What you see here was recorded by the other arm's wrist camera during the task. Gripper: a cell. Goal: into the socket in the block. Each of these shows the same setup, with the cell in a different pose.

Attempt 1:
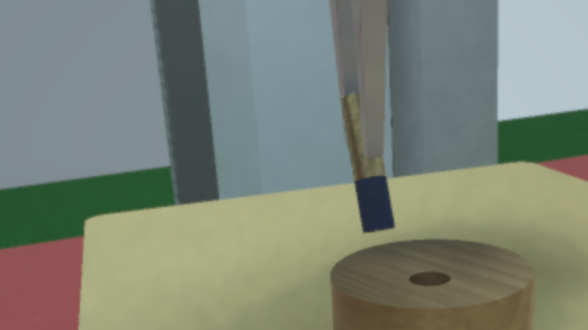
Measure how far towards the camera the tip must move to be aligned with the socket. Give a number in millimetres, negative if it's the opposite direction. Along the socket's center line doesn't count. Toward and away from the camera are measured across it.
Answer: 27.9

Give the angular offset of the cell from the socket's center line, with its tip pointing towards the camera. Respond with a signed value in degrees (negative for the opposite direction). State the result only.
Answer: 19

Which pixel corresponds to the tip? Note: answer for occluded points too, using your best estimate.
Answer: (379, 230)

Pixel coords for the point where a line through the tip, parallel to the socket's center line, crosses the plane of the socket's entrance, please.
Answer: (379, 249)

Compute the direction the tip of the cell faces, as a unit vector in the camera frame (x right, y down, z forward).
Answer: [0.17, 0.99, -0.04]

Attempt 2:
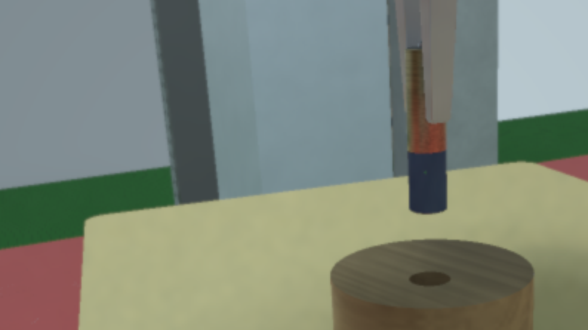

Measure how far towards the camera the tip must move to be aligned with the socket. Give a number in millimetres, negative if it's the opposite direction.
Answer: 0.0

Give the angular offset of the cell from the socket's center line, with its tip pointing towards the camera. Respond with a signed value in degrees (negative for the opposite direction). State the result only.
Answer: 0

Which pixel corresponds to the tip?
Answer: (428, 209)

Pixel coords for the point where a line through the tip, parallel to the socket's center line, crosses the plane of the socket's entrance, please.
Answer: (429, 278)

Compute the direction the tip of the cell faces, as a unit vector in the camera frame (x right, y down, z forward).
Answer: [0.07, 0.95, 0.30]

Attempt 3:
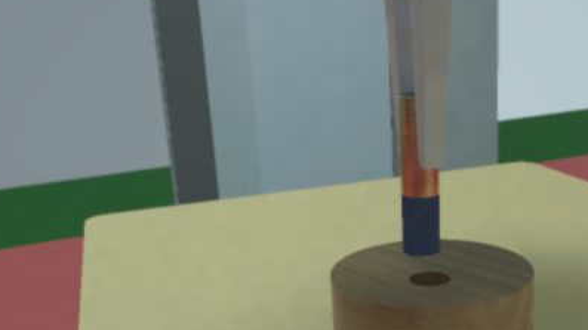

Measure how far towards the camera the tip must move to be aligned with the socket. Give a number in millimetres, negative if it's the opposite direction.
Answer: -0.9

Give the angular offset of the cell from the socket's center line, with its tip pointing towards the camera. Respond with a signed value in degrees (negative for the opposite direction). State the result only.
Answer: 0

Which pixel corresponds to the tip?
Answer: (421, 251)

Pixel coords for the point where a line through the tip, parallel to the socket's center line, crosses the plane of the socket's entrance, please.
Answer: (422, 280)

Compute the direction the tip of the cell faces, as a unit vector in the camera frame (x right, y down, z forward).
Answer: [0.07, 0.95, 0.30]

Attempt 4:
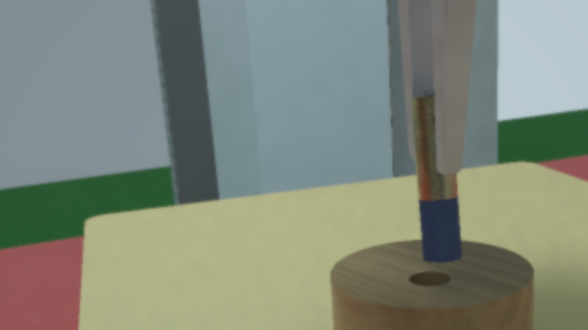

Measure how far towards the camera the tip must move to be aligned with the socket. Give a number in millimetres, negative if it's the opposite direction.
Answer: -8.5

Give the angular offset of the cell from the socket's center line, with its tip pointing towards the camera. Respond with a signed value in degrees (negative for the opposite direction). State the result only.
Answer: 7

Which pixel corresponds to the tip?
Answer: (442, 259)

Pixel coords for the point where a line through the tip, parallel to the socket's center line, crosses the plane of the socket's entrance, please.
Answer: (443, 289)

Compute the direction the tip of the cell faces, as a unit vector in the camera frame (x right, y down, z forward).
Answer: [0.10, 0.98, 0.18]

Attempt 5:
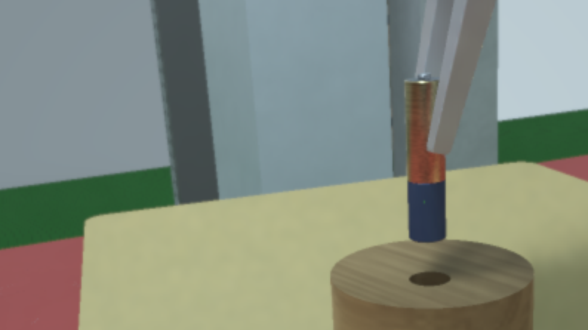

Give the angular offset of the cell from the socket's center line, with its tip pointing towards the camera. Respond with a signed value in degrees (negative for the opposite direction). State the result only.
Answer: 0

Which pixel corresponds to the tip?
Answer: (427, 237)

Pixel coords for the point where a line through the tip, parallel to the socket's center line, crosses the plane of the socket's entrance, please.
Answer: (428, 278)

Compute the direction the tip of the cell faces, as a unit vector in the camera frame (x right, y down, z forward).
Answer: [0.07, 0.95, 0.30]

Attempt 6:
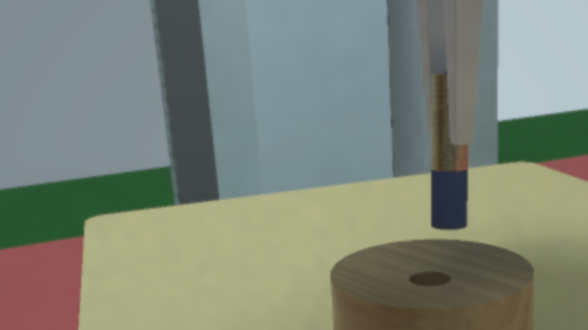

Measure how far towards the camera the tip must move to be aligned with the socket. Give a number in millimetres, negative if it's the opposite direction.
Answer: 10.1

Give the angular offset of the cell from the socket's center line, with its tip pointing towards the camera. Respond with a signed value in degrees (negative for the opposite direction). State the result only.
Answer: 6

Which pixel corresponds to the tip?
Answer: (448, 227)

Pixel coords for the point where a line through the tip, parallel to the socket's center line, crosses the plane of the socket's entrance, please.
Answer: (449, 266)

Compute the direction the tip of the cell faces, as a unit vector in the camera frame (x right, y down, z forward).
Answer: [0.03, 0.98, 0.21]

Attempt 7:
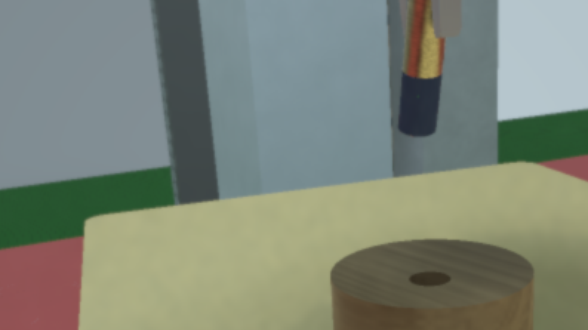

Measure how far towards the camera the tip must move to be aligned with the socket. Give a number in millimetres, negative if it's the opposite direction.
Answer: 3.9

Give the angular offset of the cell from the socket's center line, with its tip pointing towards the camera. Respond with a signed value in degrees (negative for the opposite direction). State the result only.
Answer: -16

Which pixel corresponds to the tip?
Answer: (416, 129)

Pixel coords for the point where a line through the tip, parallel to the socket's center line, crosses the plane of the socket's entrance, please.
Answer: (420, 274)

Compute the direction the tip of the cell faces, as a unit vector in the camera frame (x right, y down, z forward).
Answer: [-0.01, 0.83, 0.56]

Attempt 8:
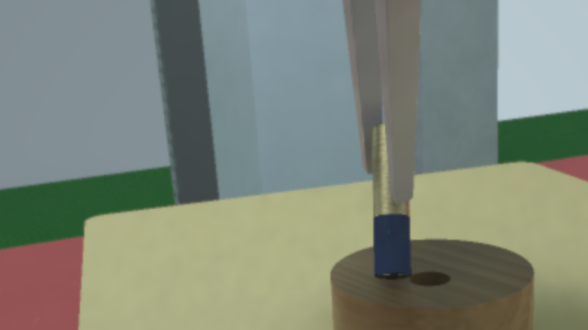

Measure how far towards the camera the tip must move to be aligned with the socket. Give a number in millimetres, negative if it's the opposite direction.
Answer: -4.4

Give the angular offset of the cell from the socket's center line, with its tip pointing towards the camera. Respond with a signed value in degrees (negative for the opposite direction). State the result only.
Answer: 30

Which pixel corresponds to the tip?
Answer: (392, 276)

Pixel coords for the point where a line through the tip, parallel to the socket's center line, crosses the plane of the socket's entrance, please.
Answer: (393, 285)

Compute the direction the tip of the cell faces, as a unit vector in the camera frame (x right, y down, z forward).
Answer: [0.00, 0.98, -0.21]
